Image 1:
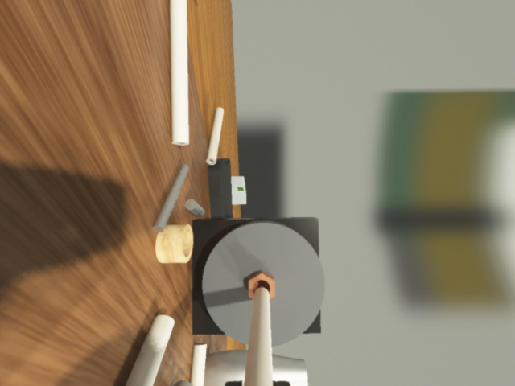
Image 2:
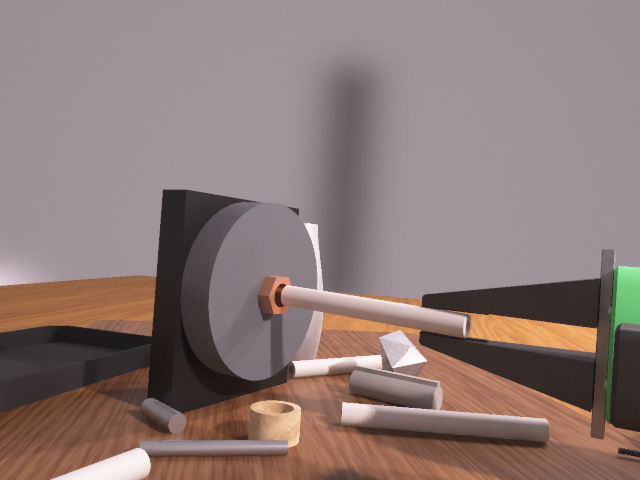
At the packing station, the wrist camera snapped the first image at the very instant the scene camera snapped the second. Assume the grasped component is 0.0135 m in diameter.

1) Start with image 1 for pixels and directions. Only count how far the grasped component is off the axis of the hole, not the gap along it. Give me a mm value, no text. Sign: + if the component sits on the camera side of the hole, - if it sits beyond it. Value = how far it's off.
-5.6
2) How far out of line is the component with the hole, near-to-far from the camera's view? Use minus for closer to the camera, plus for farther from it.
+5.6 mm
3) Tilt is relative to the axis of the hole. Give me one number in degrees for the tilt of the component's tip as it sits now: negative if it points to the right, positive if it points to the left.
-2°
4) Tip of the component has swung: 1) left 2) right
2
